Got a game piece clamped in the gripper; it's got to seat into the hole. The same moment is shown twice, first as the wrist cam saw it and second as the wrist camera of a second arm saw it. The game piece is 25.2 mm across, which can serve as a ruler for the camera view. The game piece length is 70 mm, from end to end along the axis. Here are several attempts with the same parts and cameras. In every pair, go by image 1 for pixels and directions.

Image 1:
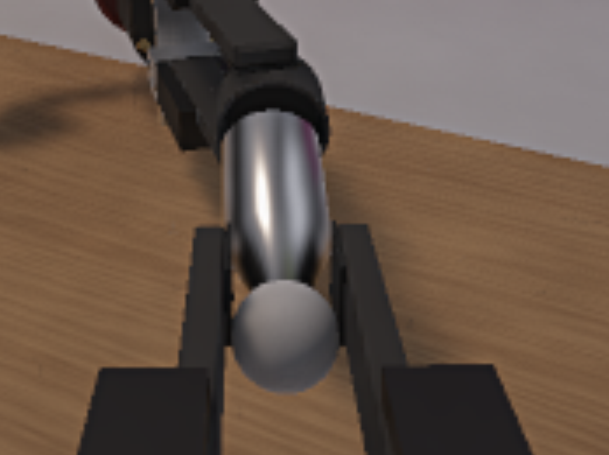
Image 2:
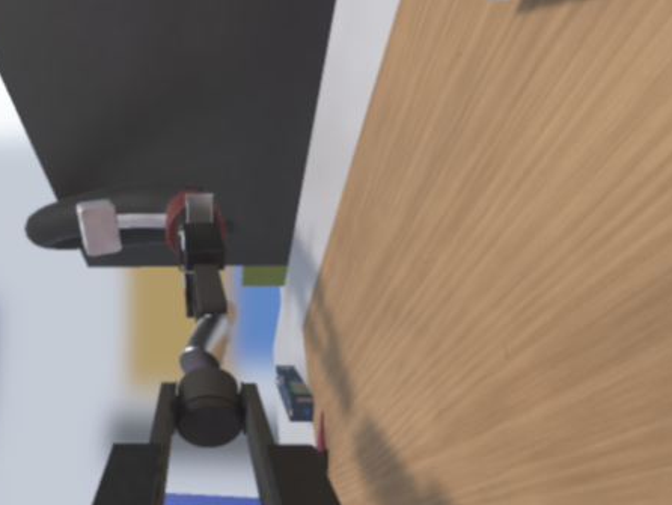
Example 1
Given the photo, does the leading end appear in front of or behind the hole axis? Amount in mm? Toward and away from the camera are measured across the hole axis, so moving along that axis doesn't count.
In front, 4.7 mm
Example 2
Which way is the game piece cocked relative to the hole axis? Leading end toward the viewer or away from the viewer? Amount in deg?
Toward, 15.3 degrees
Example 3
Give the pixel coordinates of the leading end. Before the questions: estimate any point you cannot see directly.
(270, 146)
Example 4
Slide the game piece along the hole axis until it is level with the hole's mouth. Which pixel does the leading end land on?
(268, 118)

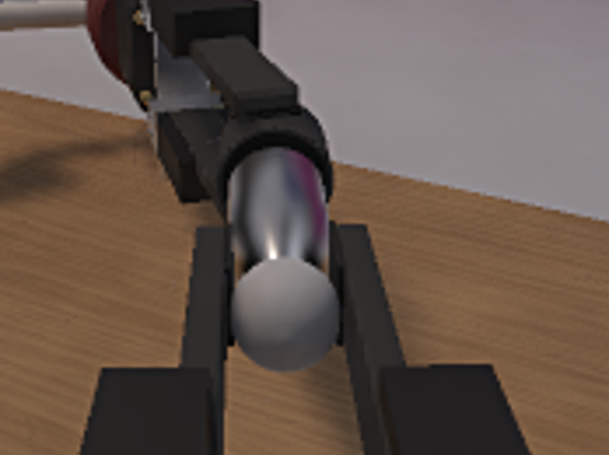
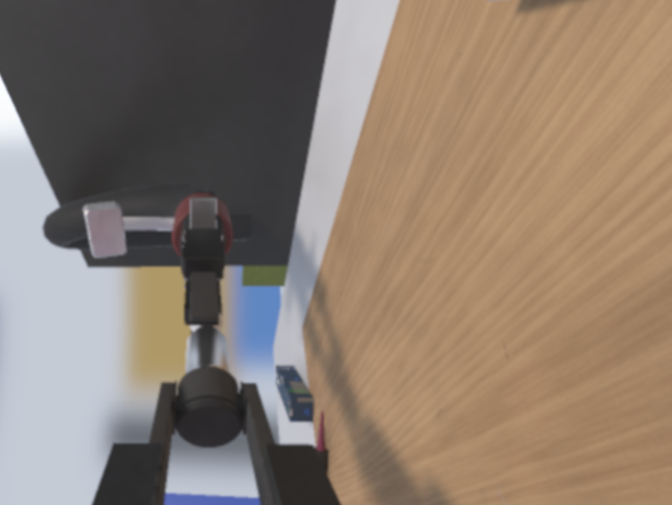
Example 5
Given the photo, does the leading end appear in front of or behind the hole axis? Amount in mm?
0.0 mm
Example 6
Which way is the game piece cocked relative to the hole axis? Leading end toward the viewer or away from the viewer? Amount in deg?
0.0 degrees
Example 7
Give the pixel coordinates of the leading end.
(275, 190)
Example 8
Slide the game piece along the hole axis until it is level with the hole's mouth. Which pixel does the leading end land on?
(275, 182)

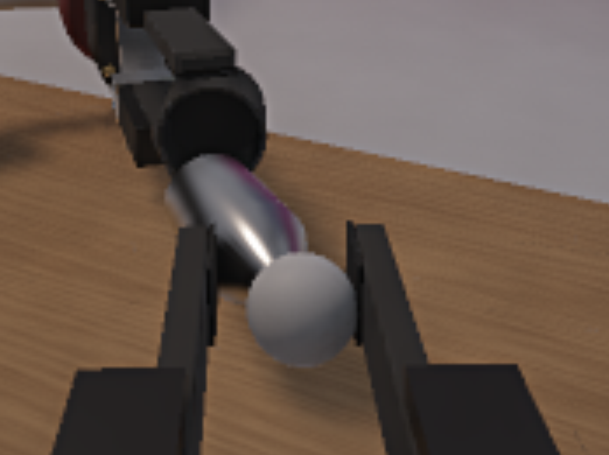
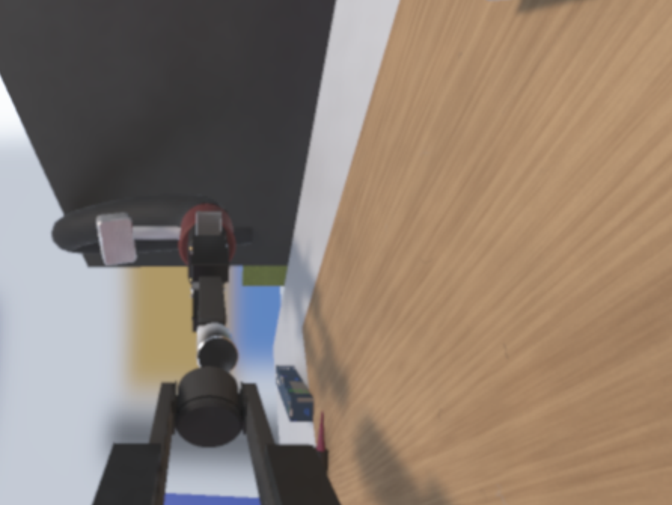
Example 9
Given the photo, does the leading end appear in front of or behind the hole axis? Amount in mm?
Behind, 6.3 mm
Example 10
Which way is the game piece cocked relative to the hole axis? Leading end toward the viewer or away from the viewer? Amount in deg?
Away, 3.8 degrees
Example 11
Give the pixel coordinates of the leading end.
(209, 198)
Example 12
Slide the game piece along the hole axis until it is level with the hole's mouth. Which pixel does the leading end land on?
(213, 157)

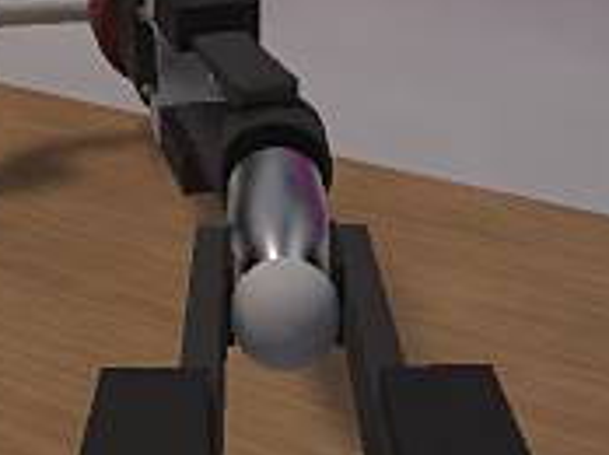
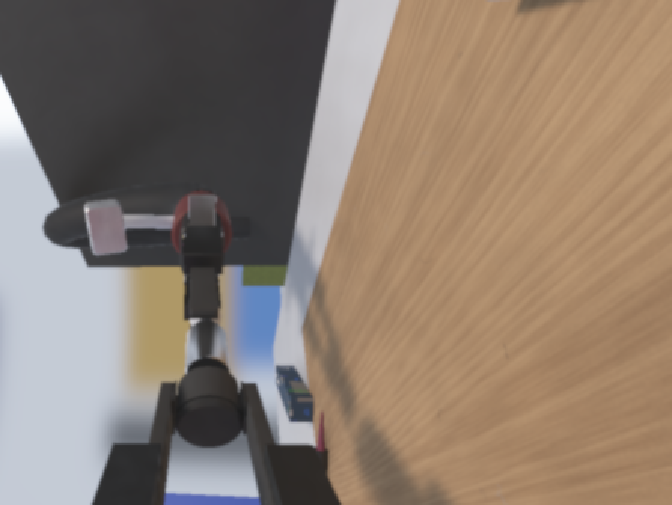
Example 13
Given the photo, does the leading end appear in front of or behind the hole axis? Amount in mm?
In front, 0.1 mm
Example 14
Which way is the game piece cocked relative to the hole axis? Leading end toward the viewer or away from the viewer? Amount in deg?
Away, 0.2 degrees
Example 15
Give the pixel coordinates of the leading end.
(275, 190)
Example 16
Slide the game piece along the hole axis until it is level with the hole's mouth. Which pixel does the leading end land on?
(274, 172)
